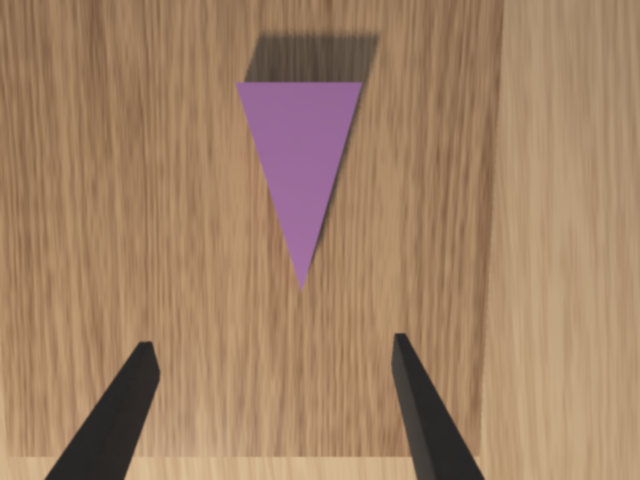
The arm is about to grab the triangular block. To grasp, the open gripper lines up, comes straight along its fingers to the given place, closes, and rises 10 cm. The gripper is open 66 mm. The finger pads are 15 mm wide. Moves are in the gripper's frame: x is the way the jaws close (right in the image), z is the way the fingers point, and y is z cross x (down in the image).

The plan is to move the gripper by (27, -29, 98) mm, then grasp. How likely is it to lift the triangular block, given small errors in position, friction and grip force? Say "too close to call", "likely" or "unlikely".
unlikely

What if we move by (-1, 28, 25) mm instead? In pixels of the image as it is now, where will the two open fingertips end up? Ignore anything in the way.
(188, 362) and (371, 355)

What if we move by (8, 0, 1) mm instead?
(186, 353) and (419, 346)
